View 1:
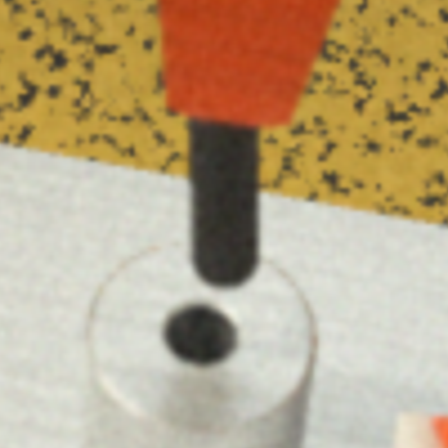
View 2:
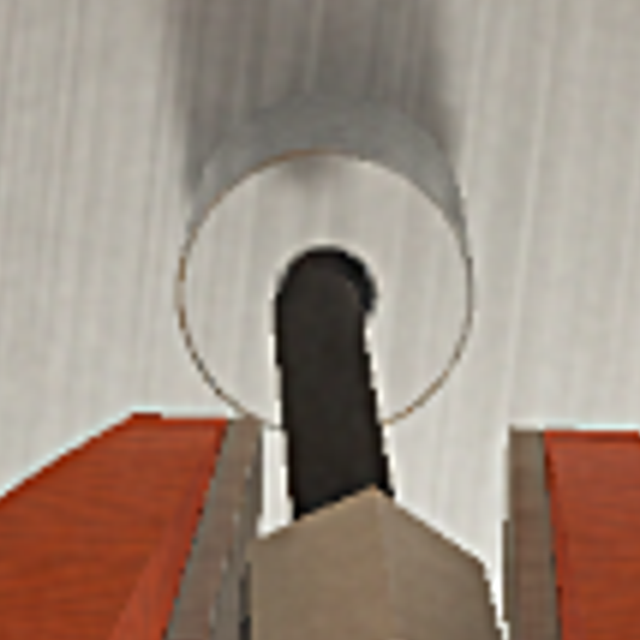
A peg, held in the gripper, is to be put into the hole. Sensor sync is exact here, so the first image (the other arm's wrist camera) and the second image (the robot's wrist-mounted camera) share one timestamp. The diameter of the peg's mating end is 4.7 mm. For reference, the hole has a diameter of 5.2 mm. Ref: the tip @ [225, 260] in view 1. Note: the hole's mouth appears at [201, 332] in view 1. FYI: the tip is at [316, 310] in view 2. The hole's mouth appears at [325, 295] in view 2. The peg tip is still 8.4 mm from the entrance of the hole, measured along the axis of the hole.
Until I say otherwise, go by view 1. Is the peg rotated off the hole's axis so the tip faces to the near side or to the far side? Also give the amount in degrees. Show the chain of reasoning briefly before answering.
If it were straight, the peg would be seen about 35° from end-on
It's seen about 32° from end-on
Its back end leans 35 - 32 = 3° to the near side, so its tip points to the far side
Answer: Far side, 3°
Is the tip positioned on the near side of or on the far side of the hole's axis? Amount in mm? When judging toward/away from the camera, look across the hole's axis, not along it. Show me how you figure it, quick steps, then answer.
View 1: tip at [225, 260], hole at [201, 332]
View 2: tip at [316, 310], hole at [325, 295]
Let g be the gap along the axis, d the offset away from view 1's camera, and s the offset to the right in view 1
s ≈ 1.1 mm
In view 1 it looks 5.0 mm out along the axis: 0.56 g + 0.83 d = 5.0
In view 2 it looks -0.5 mm across the axis (right is positive): -1.0 d - 0.04 s = -0.5
Solving: g = 8.3 mm, d = 0.5 mm
Answer: Far side, 0.5 mm
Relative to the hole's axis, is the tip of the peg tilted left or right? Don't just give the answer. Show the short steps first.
Tip at [225, 260]
10 mm back along its center line: [224, 179]
If it were straight, that would be at [233, 174]
The difference has a component of 8.7 px left
At about 15.07 px/mm, that's 8.7 / 15.07 = 0.6 mm
Its back end leans asin(0.6 / 10) = 3° that way, so its tip points right
Answer: Right
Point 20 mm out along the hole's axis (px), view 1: [217, 163]
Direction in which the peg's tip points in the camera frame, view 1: [0.03, 0.60, 0.80]
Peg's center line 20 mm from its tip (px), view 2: [332, 432]
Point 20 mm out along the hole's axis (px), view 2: [321, 387]
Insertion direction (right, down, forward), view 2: [-0.03, -0.14, 0.99]
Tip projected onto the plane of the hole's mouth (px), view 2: [318, 275]
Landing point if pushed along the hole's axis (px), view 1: [218, 328]
